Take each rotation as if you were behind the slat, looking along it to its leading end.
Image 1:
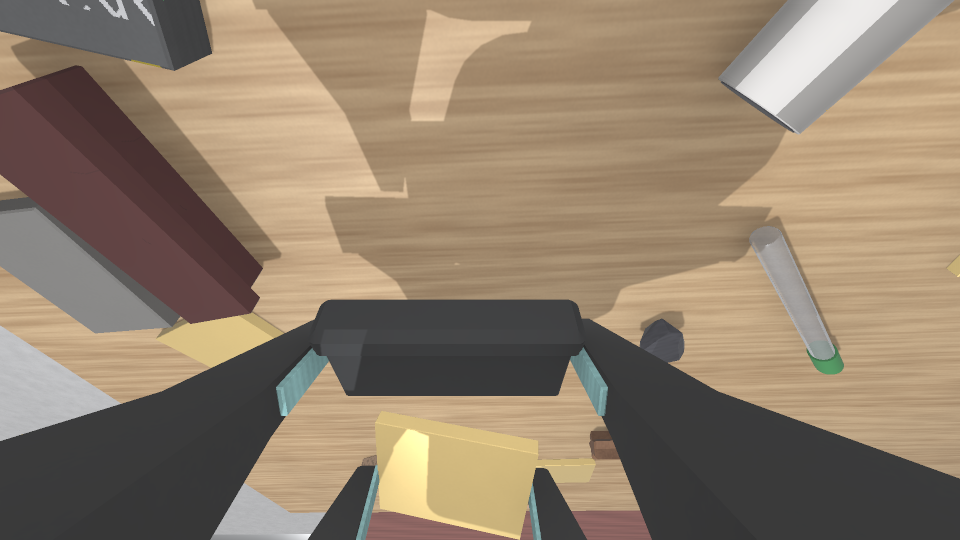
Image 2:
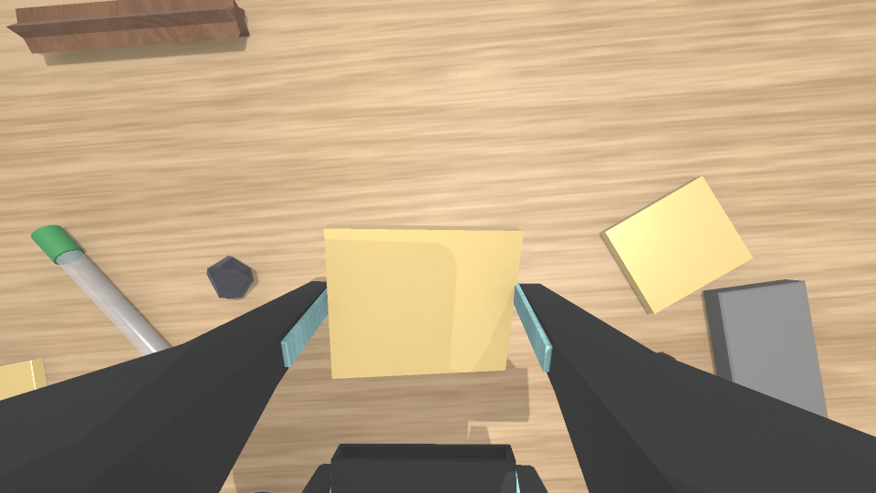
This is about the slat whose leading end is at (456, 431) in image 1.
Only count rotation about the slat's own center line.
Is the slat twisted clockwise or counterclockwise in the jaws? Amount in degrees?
10° counterclockwise
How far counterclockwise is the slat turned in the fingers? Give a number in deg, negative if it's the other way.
10
